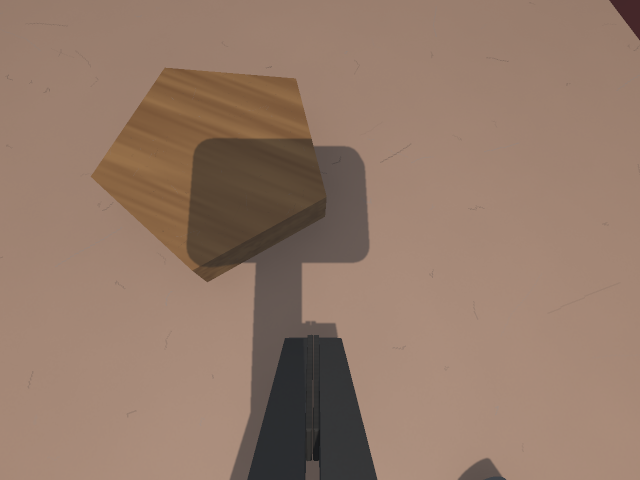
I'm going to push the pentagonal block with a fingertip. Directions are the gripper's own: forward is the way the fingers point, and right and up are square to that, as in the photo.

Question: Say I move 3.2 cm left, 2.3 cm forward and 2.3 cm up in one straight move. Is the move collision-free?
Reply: No.

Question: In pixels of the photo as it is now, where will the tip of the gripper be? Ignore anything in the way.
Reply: (217, 248)

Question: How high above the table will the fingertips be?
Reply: 1.3 cm
